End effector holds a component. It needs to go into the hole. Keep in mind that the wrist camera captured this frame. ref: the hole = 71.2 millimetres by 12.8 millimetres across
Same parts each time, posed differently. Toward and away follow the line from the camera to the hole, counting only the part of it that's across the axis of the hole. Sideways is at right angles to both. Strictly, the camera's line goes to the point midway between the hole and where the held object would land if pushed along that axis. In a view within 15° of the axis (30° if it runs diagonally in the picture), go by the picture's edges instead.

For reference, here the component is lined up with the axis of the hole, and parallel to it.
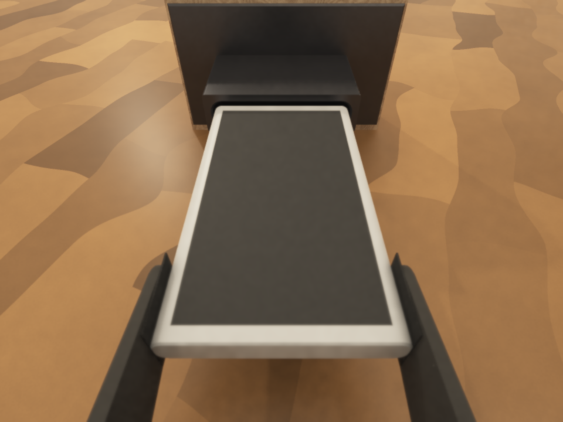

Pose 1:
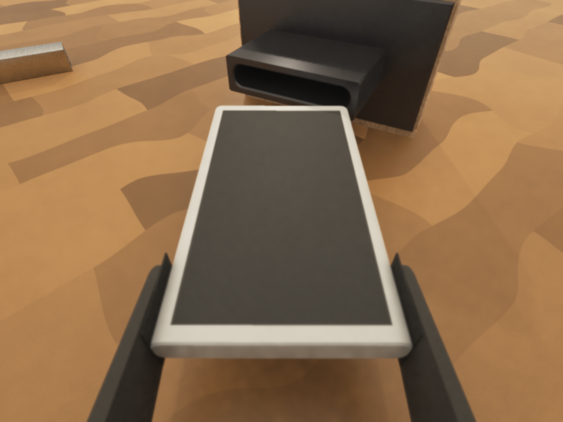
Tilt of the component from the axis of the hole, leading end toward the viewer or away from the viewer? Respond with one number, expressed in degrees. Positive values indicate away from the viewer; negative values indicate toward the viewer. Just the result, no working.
19
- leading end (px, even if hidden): (281, 114)
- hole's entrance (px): (287, 87)
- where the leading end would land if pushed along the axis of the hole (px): (298, 98)
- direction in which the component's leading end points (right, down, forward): [0.00, -0.72, 0.70]

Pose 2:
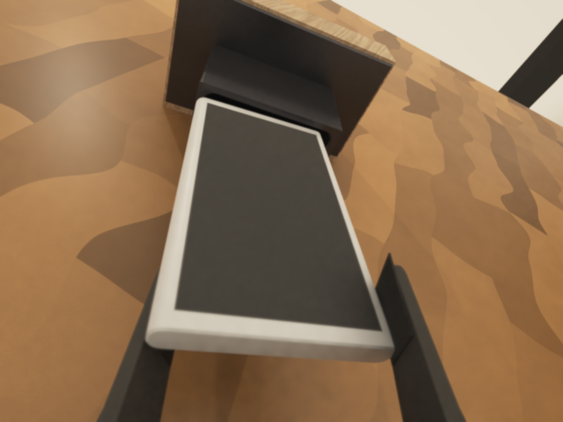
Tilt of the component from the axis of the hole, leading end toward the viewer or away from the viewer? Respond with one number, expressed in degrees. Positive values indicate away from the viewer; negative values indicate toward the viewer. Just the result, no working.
3
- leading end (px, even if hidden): (261, 123)
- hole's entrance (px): (269, 124)
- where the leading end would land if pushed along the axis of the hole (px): (261, 120)
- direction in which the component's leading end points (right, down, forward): [-0.09, -0.68, 0.73]

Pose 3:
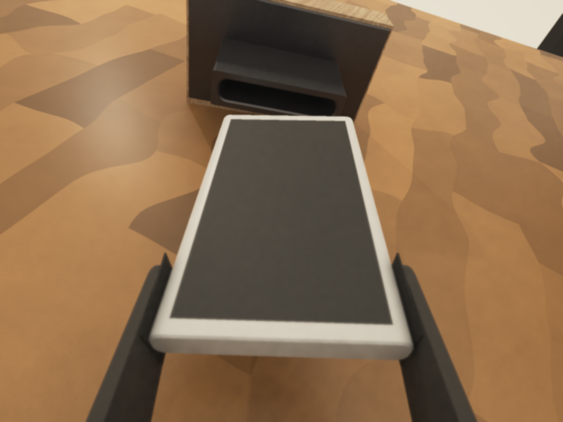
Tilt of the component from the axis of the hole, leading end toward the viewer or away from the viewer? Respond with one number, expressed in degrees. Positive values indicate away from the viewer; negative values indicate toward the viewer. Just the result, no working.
3
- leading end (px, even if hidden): (287, 124)
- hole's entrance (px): (278, 100)
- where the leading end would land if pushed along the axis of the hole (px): (287, 97)
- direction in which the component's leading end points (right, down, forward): [0.03, -0.68, 0.74]

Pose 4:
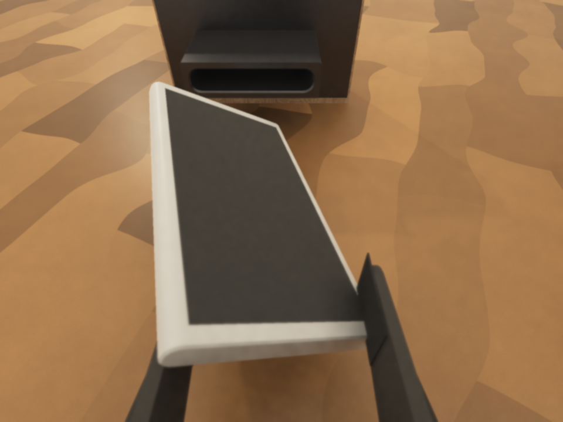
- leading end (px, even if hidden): (220, 112)
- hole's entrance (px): (251, 80)
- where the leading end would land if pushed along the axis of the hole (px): (228, 80)
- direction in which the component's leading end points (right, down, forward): [-0.28, -0.71, 0.65]
